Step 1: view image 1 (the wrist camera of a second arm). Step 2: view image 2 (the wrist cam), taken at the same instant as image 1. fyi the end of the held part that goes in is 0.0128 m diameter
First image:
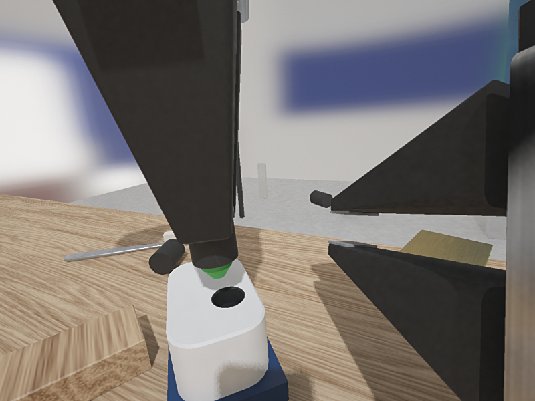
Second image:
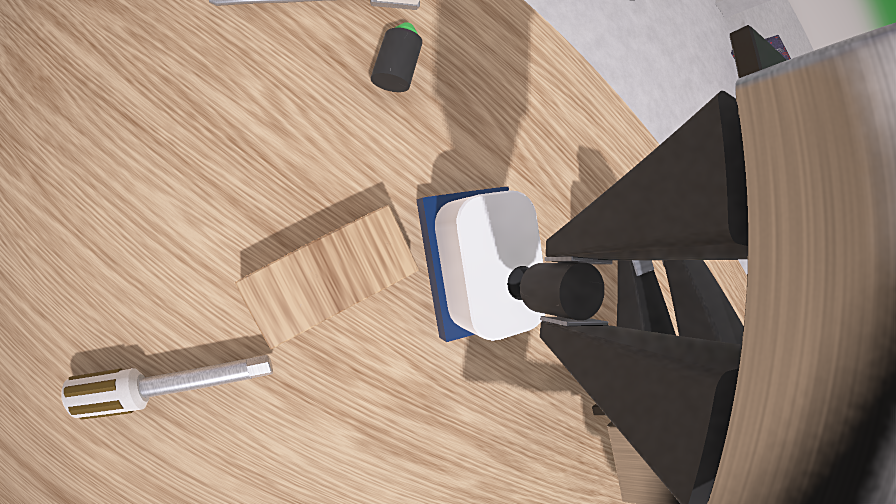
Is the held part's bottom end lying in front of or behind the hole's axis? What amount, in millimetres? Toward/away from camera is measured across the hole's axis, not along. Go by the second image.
In front, 2.8 mm
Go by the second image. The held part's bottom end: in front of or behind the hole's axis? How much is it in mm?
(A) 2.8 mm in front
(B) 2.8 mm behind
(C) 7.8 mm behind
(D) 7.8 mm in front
A
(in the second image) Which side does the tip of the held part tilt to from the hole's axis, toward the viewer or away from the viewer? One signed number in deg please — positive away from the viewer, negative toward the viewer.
3
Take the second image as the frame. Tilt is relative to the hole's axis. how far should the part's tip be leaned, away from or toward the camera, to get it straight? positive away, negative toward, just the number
-3°
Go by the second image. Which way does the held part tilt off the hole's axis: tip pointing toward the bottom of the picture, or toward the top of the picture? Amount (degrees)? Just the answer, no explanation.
Down, 3°
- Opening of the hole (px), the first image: [228, 296]
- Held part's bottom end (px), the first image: [218, 275]
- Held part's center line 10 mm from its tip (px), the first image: [214, 253]
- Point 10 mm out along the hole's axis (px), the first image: [226, 276]
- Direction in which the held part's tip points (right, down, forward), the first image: [0.11, 0.97, 0.24]
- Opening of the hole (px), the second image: [522, 283]
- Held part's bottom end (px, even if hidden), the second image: [530, 286]
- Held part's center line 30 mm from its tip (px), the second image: [576, 291]
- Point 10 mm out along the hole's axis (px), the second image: [535, 285]
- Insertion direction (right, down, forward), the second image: [-0.36, -0.02, 0.93]
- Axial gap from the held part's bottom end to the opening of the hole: 11.1 mm
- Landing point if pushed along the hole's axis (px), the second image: [516, 283]
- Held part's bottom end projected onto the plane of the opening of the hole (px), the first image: [221, 298]
